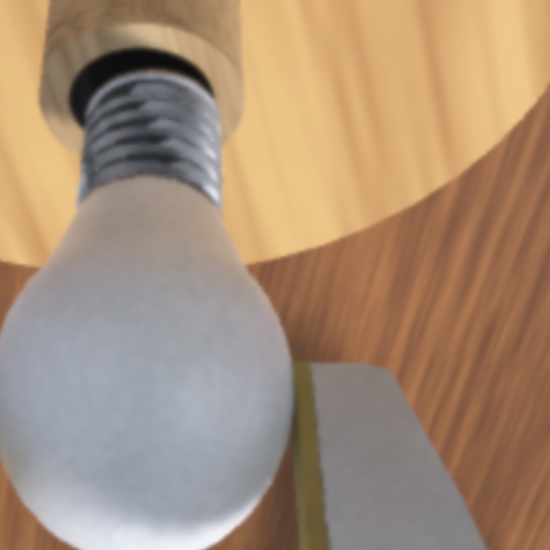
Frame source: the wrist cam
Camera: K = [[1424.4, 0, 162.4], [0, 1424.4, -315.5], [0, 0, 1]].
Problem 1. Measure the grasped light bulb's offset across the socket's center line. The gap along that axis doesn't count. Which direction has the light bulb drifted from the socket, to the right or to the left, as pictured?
It has drifted to the right.

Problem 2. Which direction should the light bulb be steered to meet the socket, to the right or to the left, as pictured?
It should be steered to the left.

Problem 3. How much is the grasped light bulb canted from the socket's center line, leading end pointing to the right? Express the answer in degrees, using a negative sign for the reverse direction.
1

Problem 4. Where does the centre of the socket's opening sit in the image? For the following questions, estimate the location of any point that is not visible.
[141, 101]

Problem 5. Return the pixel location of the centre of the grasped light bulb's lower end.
[153, 116]

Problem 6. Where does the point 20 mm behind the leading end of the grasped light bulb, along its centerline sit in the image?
[144, 318]

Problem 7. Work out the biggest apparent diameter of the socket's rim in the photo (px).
146

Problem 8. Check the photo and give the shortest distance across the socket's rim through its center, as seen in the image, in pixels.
105

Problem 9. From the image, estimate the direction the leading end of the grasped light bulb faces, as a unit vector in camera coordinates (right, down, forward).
[0.03, -0.49, 0.87]

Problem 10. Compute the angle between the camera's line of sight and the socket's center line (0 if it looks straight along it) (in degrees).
46

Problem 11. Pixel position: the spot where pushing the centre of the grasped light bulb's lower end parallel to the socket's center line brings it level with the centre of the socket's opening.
[153, 100]
